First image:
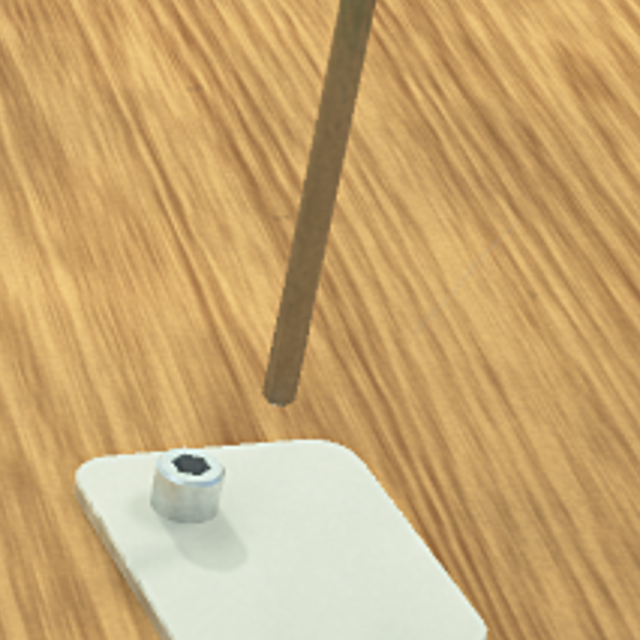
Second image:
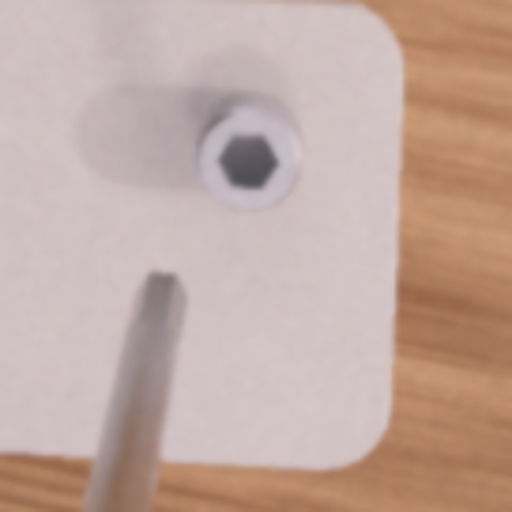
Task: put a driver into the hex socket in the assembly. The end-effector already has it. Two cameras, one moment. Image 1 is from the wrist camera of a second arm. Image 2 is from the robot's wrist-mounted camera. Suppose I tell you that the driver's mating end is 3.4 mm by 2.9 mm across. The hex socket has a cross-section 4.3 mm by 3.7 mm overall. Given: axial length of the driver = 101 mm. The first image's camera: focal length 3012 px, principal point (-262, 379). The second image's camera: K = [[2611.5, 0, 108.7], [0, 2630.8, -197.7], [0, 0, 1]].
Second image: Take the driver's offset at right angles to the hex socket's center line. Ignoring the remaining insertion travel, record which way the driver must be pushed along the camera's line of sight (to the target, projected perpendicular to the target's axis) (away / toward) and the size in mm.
Toward, 6.4 mm
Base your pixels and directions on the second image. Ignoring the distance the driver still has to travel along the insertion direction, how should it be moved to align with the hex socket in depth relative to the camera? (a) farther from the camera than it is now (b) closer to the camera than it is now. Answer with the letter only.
b
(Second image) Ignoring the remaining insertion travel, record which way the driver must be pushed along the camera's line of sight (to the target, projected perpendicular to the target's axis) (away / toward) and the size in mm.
Toward, 6.4 mm
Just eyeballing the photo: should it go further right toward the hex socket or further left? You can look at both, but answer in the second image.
It should go further right.
